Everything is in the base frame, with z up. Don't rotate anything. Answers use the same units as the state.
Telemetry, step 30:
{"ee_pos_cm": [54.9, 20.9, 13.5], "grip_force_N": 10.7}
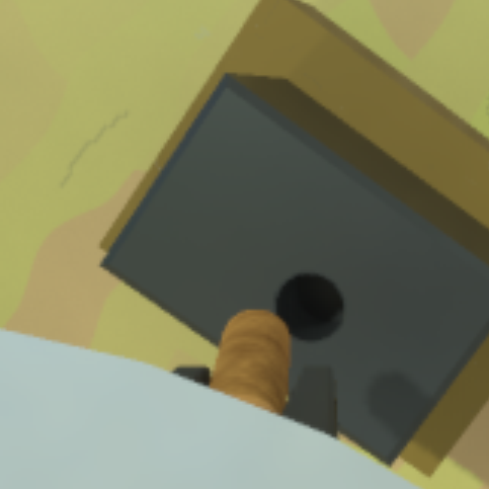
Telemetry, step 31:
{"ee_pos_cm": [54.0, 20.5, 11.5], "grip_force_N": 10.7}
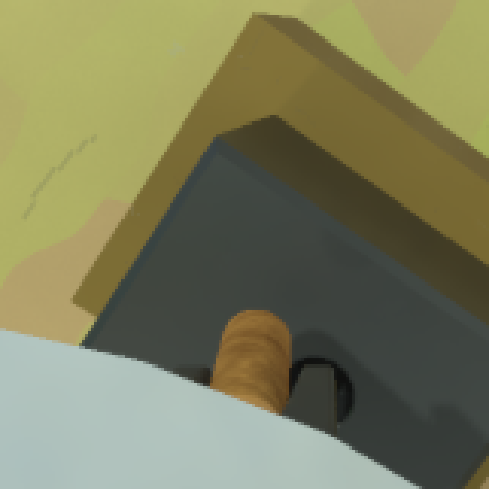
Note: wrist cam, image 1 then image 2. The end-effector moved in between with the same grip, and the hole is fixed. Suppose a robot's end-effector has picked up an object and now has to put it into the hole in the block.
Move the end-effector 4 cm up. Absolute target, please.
[54.0, 20.5, 15.5]
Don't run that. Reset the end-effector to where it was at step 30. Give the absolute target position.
[54.9, 20.9, 13.5]
